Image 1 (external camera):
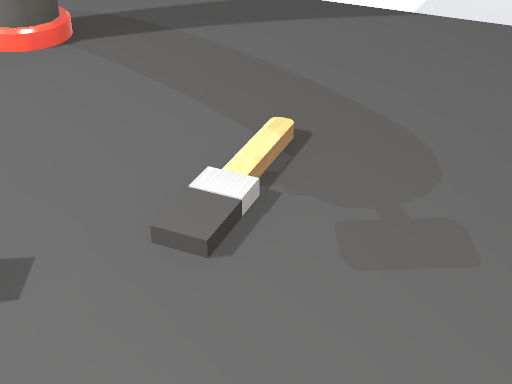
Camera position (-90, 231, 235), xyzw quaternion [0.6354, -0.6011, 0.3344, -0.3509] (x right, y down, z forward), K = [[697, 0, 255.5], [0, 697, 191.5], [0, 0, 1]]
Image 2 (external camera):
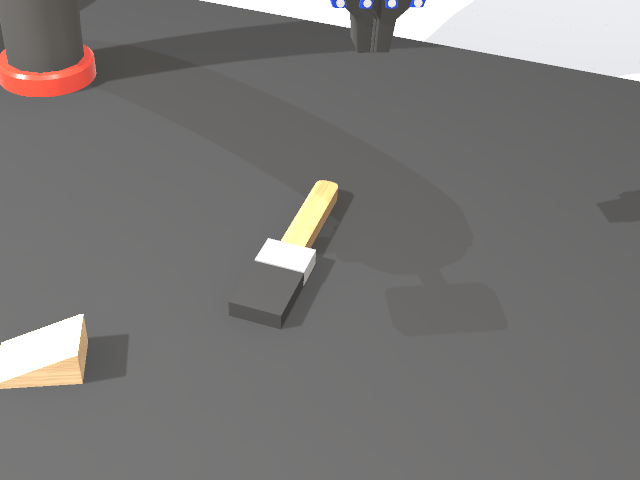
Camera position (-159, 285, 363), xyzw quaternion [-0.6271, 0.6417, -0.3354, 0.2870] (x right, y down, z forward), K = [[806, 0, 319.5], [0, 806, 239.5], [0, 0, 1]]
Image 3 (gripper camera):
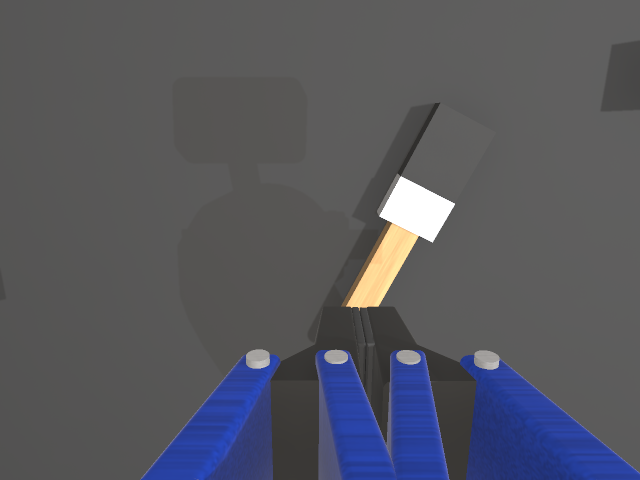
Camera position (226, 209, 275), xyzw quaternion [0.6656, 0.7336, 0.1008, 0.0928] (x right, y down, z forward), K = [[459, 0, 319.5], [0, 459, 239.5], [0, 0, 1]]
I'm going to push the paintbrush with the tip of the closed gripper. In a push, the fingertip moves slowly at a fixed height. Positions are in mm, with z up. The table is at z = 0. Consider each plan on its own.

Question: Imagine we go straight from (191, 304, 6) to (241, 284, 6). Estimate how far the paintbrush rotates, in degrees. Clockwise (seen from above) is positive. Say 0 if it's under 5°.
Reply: 0

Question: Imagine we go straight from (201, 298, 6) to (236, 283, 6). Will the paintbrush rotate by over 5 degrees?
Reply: No.

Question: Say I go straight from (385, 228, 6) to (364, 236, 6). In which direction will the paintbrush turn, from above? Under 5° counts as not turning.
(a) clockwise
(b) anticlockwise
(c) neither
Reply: c

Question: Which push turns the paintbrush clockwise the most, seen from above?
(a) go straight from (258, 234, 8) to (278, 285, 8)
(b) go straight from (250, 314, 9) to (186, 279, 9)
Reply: (a)

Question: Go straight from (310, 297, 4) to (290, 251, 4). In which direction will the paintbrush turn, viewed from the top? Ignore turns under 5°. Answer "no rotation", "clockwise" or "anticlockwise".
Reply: clockwise

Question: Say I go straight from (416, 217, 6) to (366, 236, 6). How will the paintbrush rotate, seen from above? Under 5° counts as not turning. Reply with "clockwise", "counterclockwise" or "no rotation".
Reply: no rotation
